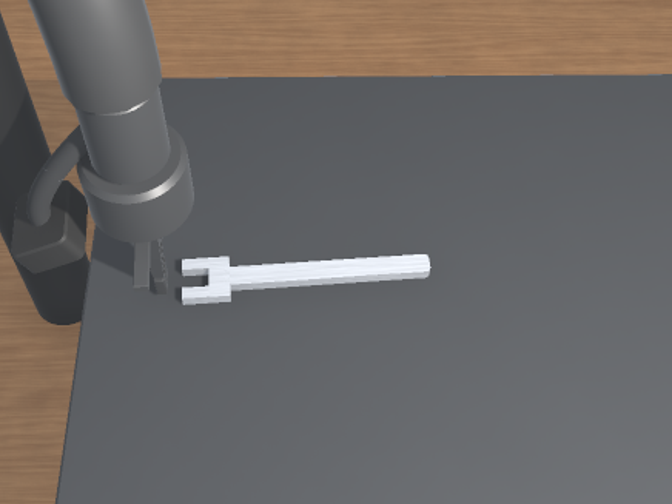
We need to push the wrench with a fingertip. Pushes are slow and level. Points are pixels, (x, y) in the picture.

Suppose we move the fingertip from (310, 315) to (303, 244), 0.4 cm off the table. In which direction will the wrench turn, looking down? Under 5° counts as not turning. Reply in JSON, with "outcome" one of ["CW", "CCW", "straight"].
{"outcome": "CCW"}
